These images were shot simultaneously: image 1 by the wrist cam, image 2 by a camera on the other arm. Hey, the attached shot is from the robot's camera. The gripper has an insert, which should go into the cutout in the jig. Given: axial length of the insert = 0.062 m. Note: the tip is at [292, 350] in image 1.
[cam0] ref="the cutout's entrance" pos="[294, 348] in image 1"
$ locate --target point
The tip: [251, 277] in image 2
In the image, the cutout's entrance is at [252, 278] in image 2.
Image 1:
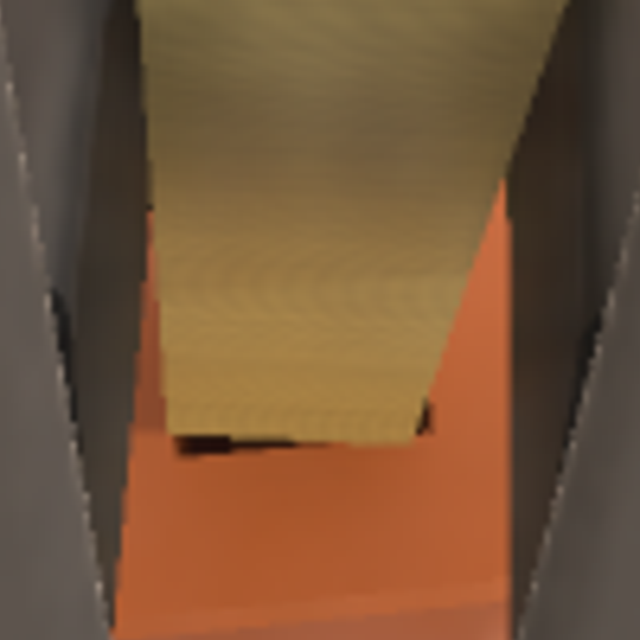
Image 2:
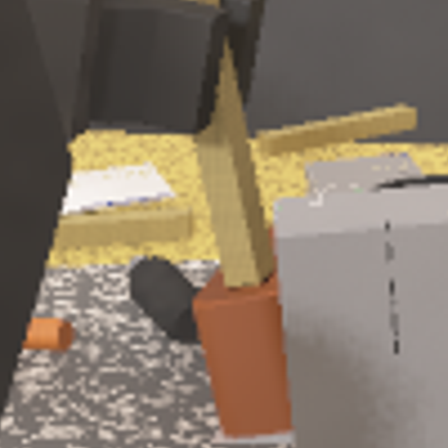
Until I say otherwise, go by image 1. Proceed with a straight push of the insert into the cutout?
Not yet. Roll the insert 8.6° anticlockwise, as seen from its rear end. Then slide it straight in.
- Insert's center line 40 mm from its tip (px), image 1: [329, 59]
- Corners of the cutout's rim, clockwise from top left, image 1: [157, 266], [411, 240], [434, 432], [175, 458]
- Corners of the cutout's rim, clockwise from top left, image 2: [239, 273], [276, 268], [265, 283], [227, 289]
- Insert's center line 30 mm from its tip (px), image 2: [220, 135]
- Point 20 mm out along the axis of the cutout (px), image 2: [231, 184]
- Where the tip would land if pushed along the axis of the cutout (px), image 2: [251, 278]
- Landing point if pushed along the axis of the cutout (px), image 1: [292, 352]

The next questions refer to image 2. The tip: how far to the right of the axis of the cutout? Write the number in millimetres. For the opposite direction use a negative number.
0

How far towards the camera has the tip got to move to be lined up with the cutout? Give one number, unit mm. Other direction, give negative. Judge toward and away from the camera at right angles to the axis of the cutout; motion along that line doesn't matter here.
0
